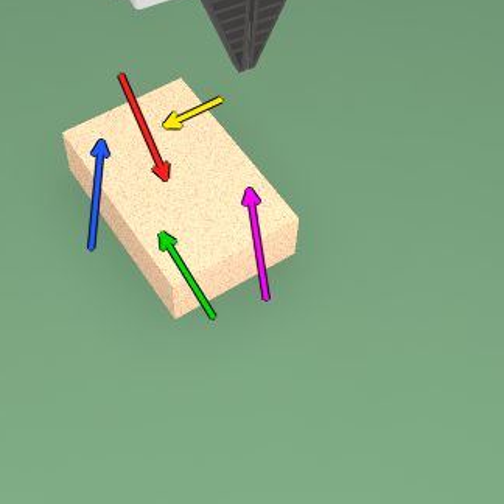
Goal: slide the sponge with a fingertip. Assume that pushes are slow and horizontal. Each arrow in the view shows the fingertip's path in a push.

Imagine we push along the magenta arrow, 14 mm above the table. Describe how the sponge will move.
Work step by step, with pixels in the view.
The push goes from [266, 298] to [249, 190].
In the view, it goes mostly up.
The center of mass is at [178, 192].
The push's line passes right of the center of mass.
Pushing up, right of the center of mass, turns it counterclockwise.
Answer: It slides, and turns counterclockwise by about 20° (seen from above).
